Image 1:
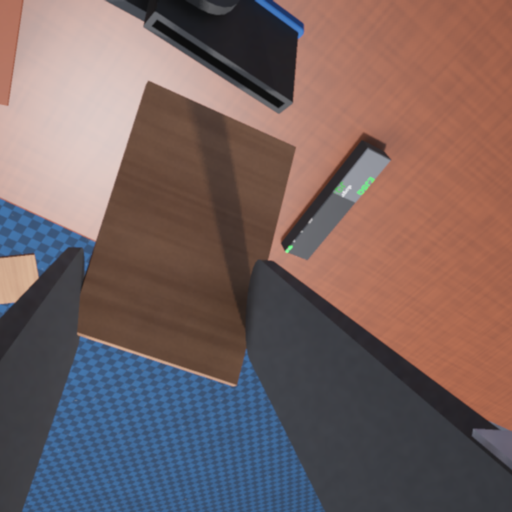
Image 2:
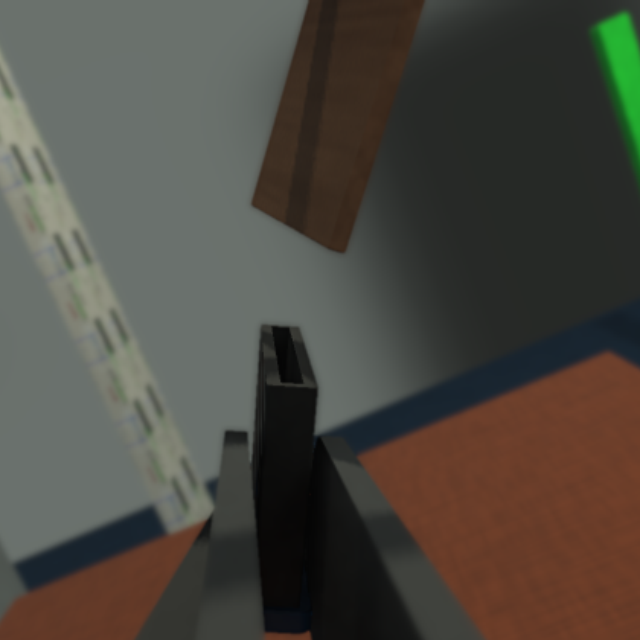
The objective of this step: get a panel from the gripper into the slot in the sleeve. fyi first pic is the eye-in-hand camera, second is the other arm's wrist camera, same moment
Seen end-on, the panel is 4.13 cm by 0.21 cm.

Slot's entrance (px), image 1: (221, 66)
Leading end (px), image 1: (223, 116)
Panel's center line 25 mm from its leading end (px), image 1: (197, 206)
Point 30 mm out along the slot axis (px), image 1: (208, 159)
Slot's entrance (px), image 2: (285, 351)
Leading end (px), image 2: (291, 227)
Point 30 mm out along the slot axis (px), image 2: (304, 103)
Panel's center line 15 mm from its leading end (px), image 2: (327, 105)
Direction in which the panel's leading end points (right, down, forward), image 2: [-0.29, 0.90, 0.33]
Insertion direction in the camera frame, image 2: [-0.07, 0.94, 0.34]
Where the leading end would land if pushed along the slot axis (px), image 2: (282, 348)
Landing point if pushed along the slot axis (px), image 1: (229, 70)
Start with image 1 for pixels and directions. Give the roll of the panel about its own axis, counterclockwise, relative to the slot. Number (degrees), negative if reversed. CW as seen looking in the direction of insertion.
+12
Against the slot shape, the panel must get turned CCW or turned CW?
CW
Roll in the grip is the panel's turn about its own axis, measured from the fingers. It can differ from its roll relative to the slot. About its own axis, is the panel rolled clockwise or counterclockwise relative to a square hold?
Clockwise
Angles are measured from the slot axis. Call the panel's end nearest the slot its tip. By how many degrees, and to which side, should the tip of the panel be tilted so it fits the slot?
7° to the left
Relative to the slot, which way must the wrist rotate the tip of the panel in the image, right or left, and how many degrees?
Left, 7 degrees
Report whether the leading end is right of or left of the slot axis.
Right
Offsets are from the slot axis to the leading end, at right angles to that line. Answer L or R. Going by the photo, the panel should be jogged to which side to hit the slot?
L
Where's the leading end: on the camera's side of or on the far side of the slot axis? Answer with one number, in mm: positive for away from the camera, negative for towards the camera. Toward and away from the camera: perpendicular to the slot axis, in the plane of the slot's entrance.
+1.0
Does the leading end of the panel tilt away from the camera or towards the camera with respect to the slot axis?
Towards
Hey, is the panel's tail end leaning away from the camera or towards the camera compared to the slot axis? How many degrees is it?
Away, 11°
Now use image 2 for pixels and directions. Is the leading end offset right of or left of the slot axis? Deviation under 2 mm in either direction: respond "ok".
ok
